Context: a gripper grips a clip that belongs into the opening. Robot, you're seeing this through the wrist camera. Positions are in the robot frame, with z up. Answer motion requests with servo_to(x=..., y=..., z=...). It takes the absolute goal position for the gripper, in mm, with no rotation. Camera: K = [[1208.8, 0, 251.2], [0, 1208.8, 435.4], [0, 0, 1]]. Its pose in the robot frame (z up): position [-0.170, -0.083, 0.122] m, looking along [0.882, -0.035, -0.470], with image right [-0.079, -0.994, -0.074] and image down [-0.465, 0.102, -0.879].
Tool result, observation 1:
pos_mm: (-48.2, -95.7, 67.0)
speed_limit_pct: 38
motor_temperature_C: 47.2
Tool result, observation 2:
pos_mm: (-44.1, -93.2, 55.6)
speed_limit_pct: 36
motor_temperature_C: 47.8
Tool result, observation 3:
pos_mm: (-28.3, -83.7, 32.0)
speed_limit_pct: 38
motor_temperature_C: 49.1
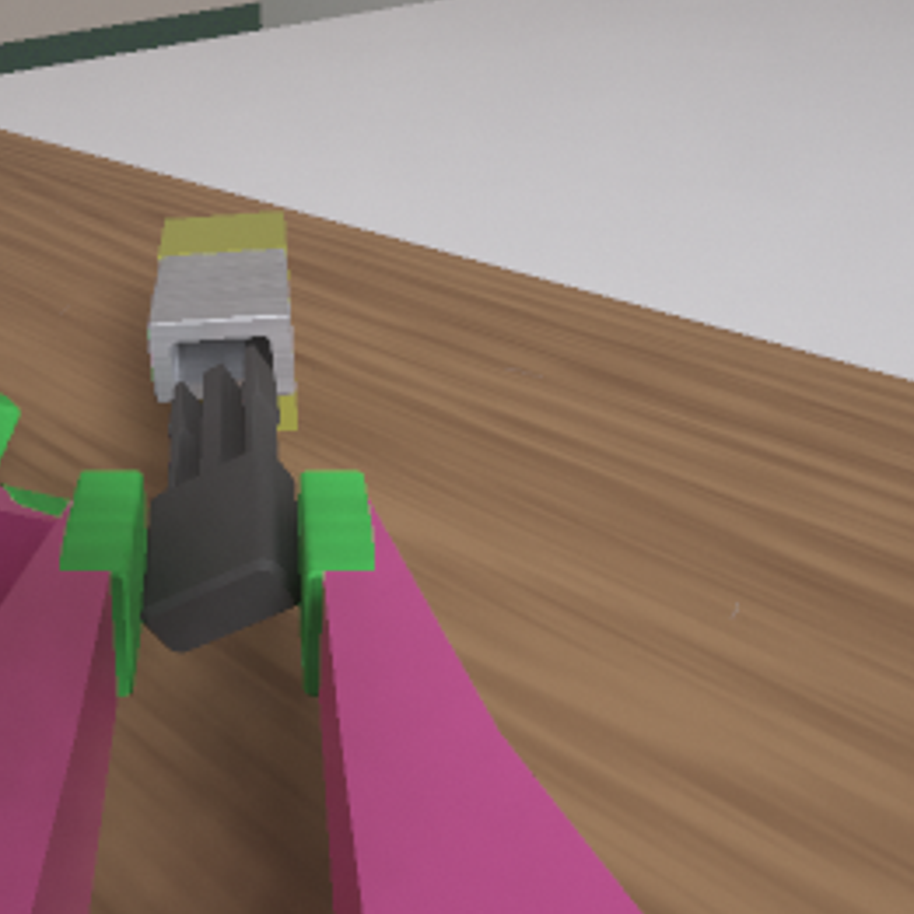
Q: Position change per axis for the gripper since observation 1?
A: (19.9, 12.0, -35.0)
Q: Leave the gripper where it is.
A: servo_to(x=-28.3, y=-83.7, z=32.0)
